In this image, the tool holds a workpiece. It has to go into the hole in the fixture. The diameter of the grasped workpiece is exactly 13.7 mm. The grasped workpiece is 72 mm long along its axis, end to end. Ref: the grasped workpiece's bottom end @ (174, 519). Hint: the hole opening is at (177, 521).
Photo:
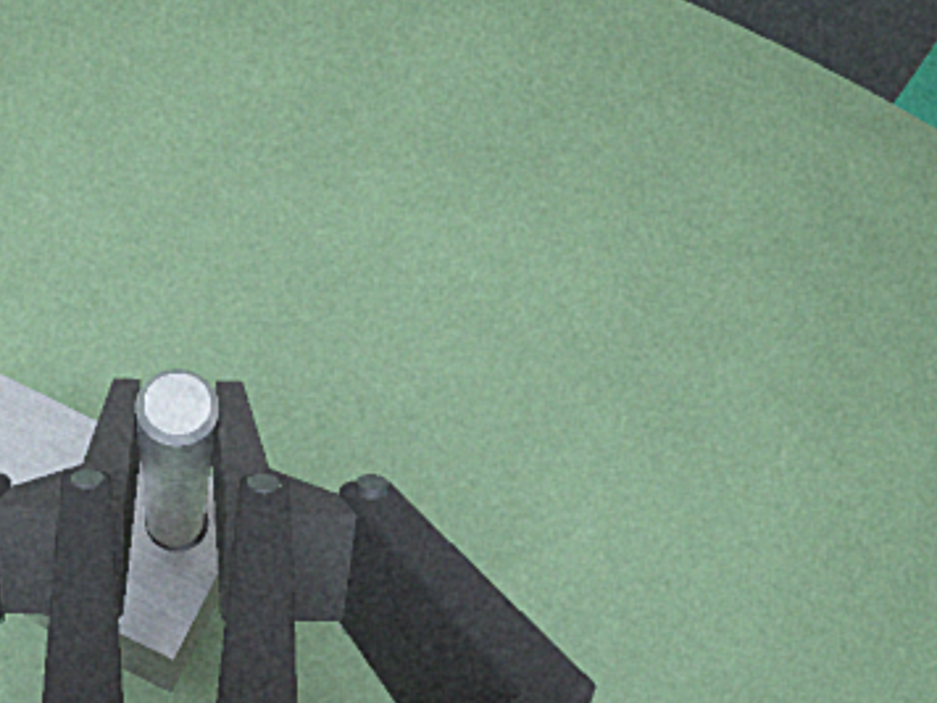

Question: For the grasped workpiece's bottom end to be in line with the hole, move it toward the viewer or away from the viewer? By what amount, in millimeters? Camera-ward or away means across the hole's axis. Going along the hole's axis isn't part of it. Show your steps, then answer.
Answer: Tip at (174, 519), hole at (177, 521)
Gap along the axis ≈ 4.2 mm
Pushed straight in, it lands at (174, 525)
Its miss has a component of 3.5 px toward the viewer
Scale that way ≈ 3.9 px/mm
Offset = 3.5 / 3.9 = 0.9 mm
=> Away, 0.9 mm

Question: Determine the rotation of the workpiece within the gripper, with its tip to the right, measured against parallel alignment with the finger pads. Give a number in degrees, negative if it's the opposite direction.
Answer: 0

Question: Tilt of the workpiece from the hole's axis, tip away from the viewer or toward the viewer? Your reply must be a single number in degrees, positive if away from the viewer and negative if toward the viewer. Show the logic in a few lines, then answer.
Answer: If it were straight, the workpiece would be seen about 18° from end-on
It's seen about 15° from end-on
Its back end leans 18 - 15 = 3° toward the viewer, so its tip points away from the viewer
=> 3

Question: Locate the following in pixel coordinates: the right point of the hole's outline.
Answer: (208, 522)

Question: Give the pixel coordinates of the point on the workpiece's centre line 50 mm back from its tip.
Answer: (176, 449)

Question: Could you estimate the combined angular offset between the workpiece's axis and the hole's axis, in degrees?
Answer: 3°

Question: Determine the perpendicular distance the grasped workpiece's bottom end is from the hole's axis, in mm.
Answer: 1.1 mm
